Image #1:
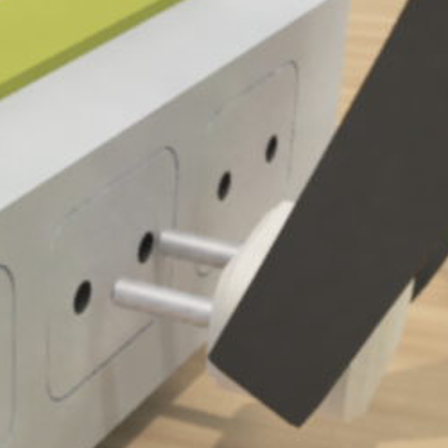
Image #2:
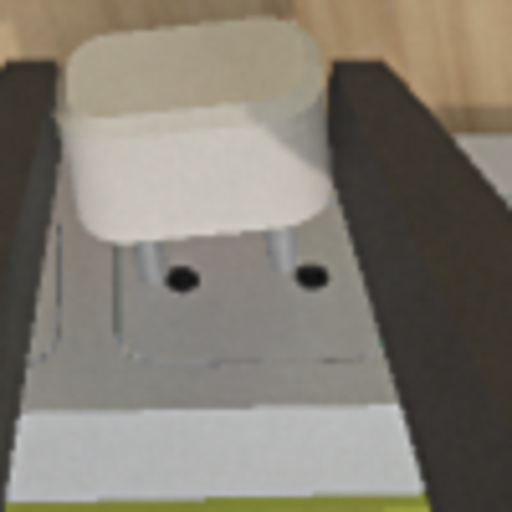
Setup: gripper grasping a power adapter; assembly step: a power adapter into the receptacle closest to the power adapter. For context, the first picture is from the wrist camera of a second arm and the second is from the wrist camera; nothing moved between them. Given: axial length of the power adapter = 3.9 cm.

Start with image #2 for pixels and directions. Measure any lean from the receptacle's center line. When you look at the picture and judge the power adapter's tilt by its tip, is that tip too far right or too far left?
The tip is too far right.

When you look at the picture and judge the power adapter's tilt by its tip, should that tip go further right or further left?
The tip should go further left.

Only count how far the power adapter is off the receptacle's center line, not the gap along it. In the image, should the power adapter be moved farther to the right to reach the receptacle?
Yes

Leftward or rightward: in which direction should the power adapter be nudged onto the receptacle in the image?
Rightward
